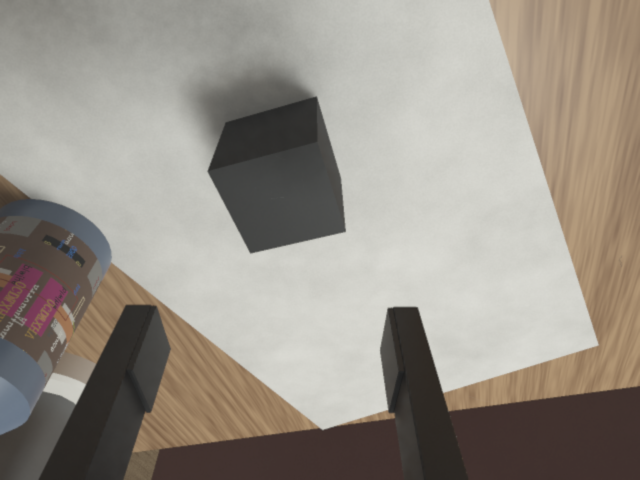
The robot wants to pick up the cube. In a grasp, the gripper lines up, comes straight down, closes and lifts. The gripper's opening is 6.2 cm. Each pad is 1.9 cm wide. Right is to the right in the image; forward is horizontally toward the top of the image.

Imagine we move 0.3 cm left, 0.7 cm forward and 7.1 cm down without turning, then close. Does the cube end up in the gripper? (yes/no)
yes

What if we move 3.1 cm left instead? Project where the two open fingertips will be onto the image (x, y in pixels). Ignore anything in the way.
(54, 328) and (274, 330)

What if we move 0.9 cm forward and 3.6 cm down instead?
(187, 224) and (372, 227)
